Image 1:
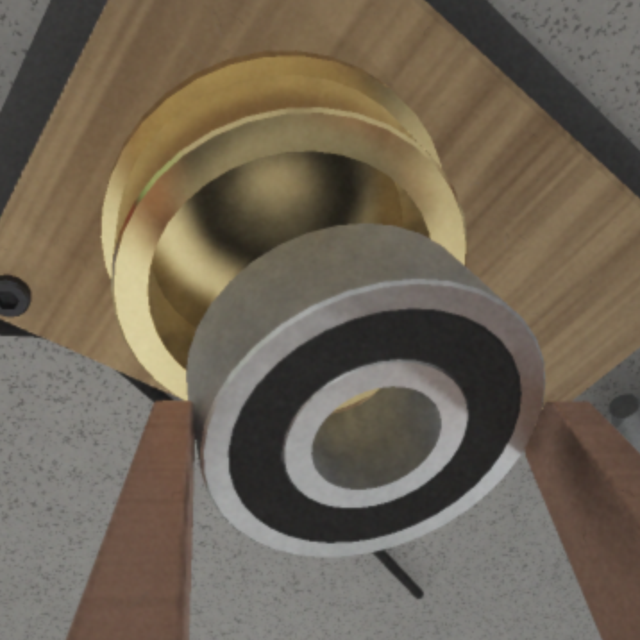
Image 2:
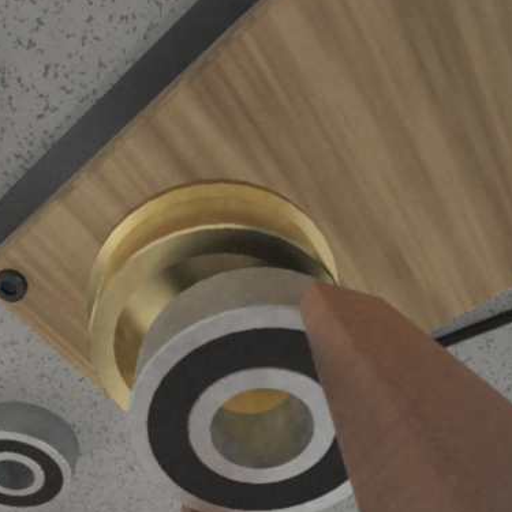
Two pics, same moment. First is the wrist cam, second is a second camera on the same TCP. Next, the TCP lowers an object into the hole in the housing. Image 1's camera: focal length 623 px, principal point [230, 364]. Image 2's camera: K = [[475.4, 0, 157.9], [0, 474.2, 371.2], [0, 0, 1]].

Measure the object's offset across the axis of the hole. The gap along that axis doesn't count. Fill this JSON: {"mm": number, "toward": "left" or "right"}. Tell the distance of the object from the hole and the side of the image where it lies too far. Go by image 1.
{"mm": 2, "toward": "right"}
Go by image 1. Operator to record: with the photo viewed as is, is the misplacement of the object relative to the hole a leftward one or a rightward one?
Rightward
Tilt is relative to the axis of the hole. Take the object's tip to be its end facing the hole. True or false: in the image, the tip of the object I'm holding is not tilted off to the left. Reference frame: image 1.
False
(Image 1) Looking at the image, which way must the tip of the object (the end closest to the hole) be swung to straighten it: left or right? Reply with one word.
right
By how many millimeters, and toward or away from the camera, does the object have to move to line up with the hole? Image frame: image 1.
4 mm toward the camera.
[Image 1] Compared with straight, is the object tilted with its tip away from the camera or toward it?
It's tilted with its tip away from the camera.
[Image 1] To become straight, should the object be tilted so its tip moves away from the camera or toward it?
It should be tilted so its tip moves toward the camera.
